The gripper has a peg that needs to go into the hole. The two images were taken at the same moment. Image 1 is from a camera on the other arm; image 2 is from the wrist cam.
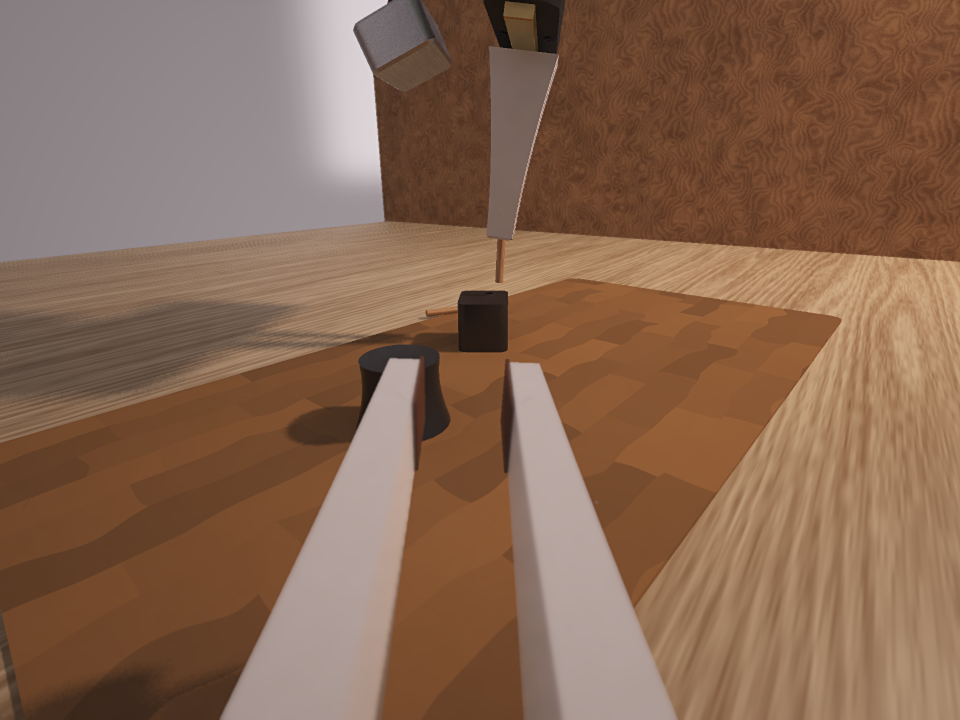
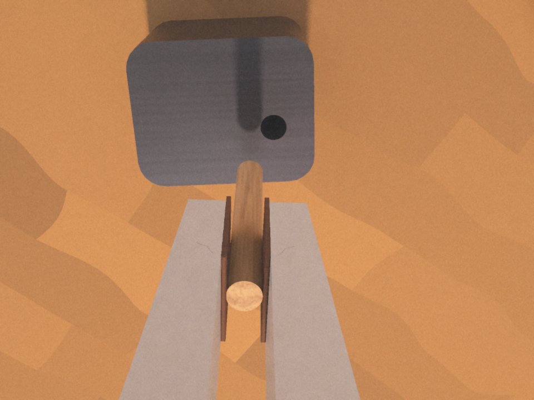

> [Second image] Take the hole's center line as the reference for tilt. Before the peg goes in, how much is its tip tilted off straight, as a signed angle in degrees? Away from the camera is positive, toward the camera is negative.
-3.0°

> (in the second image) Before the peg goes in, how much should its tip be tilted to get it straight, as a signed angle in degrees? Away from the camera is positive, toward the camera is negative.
+3.0°

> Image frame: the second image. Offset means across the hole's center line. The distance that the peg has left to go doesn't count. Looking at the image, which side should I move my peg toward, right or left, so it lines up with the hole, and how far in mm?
Right, 5 mm

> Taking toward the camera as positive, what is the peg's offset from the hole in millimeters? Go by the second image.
-7 mm

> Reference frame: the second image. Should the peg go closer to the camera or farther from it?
Closer
